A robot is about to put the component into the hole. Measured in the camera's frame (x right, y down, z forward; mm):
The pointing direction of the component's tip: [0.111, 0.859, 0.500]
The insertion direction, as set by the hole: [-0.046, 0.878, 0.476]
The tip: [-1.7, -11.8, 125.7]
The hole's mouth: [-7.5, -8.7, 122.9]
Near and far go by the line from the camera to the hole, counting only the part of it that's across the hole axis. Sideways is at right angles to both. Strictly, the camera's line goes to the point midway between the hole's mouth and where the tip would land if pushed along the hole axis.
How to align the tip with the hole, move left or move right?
Left
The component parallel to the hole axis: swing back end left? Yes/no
No
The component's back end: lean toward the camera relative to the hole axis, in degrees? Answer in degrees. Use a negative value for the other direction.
2
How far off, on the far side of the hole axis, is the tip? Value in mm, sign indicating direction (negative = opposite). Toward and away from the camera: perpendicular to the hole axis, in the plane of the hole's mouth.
3.9
